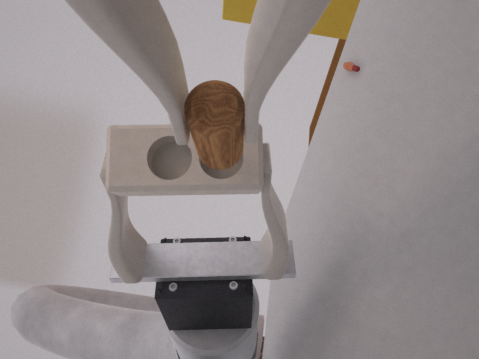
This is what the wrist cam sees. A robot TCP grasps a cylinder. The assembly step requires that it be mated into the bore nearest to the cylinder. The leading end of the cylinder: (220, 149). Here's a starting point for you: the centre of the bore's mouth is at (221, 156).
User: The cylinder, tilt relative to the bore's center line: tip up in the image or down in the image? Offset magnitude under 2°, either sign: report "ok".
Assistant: down
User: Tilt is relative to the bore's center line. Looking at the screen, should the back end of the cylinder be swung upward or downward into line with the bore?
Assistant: downward
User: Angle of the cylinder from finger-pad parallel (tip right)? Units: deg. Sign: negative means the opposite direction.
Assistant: 0
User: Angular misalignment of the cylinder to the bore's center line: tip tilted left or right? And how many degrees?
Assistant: right, 1°
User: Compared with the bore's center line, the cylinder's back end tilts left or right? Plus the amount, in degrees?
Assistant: left, 1°
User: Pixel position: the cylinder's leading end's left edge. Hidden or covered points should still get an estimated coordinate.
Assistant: (203, 149)
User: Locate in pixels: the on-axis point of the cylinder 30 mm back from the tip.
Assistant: (215, 117)
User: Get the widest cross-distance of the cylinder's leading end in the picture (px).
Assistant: 34 px
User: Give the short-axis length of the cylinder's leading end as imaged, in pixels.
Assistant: 33 px
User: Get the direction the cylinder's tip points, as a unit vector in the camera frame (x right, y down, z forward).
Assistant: [0.00, 0.23, 0.97]
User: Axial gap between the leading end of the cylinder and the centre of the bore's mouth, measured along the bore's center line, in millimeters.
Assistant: Unclear from nearly end-on: probably 4 to 21 mm. A look from the side would help.
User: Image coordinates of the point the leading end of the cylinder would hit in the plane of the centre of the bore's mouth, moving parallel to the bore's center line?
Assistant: (221, 156)
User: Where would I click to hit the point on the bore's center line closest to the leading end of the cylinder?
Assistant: (220, 150)
